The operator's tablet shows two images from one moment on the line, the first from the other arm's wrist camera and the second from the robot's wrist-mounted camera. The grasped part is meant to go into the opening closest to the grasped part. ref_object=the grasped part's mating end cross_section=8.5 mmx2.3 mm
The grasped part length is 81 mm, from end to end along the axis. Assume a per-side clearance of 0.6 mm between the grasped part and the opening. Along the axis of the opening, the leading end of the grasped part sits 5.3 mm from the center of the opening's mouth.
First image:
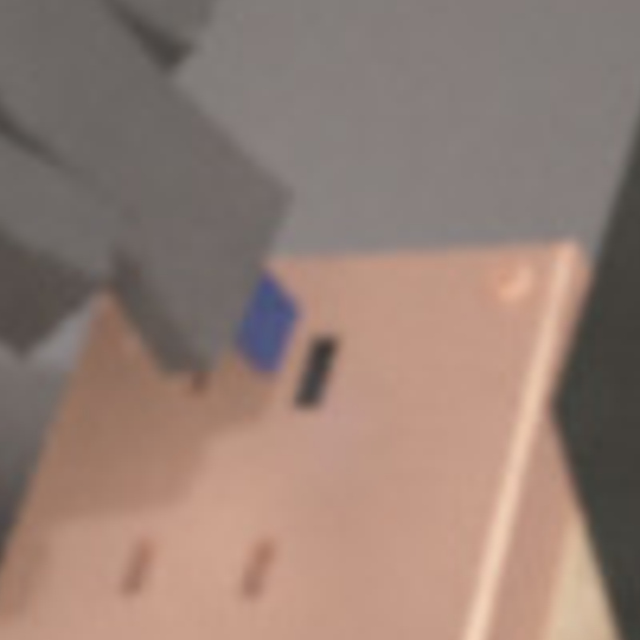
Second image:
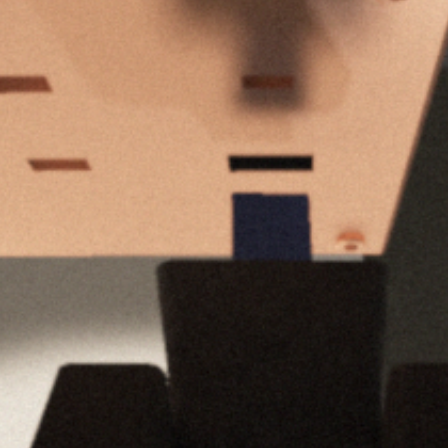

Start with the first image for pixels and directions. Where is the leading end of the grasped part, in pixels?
(281, 343)
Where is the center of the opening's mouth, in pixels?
(316, 372)
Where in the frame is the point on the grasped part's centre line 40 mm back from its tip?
(60, 87)
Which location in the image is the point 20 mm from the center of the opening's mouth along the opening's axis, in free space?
(239, 254)
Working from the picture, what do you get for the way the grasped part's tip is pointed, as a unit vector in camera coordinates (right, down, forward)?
[0.62, 0.62, 0.49]
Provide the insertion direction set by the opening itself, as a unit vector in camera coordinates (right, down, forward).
[0.51, 0.61, 0.61]
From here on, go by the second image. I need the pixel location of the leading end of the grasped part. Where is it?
(269, 199)
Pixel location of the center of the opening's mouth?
(270, 163)
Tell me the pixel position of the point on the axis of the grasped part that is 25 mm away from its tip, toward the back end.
(276, 410)
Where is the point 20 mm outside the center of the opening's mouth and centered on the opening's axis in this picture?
(270, 333)
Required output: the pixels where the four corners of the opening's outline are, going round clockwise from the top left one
(226, 154), (314, 154), (313, 171), (229, 172)
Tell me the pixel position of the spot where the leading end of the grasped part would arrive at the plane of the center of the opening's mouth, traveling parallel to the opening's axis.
(270, 154)
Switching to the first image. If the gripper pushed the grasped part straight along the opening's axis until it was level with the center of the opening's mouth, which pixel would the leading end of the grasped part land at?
(300, 373)
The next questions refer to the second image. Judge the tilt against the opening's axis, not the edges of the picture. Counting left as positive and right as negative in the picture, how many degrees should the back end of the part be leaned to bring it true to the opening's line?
2°
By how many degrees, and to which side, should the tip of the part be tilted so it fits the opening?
2° to the right
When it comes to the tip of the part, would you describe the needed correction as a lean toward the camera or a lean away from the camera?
Toward
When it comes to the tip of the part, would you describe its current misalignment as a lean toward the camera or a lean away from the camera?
Away
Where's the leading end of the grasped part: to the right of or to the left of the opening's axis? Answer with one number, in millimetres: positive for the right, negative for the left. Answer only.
-0.1
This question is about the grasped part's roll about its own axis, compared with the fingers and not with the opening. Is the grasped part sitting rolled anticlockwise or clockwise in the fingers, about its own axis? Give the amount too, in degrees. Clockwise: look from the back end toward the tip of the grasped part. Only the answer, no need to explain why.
clockwise, 3°
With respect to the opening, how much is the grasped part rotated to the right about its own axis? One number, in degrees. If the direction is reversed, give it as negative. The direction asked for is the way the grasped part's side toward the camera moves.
4
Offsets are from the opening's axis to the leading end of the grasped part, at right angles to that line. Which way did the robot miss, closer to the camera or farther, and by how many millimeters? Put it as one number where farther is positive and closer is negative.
-1.7 mm
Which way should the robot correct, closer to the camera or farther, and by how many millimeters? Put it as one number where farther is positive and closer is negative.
+1.7 mm
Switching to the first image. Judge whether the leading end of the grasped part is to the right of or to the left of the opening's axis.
left
